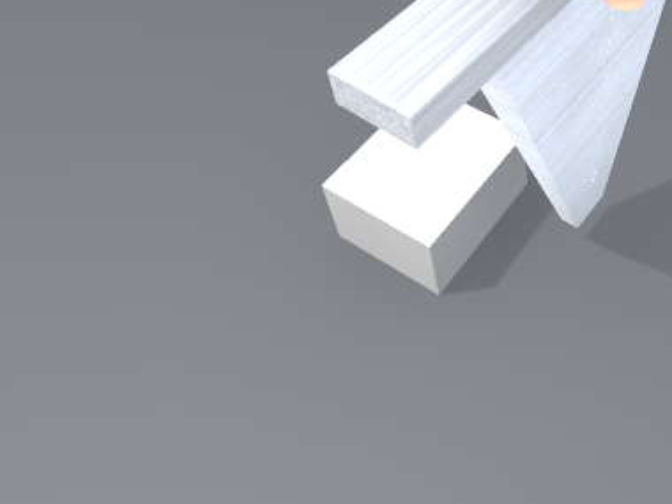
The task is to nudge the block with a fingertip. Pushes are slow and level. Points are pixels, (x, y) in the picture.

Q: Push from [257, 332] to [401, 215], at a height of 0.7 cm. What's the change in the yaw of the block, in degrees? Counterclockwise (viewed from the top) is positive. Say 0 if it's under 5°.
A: 0
